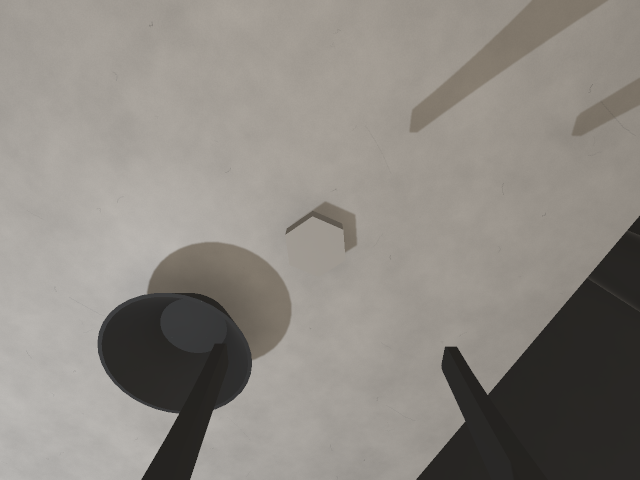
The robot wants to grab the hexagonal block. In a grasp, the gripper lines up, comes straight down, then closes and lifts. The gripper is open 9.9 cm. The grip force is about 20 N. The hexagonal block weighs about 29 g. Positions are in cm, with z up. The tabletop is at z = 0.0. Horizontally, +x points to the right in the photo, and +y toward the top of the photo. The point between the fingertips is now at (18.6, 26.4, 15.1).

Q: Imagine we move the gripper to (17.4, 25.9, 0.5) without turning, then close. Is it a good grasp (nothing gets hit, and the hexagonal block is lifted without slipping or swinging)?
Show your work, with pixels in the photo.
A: Open fingertips: (256, 241) and (369, 243)
Their height above the table: 0.5 cm
Way in: clear.
The fingers overlap it by 1.1 cm from their tips.
Width at the pads: 4.9 cm
Once gripped, the pads press on it about 5° from head-on.
Weight: about 29 g
Center of mass: (315, 244), 0.1 cm horizontally from the middle of where it's gripped
The pads can hold that.
Answer: Yes
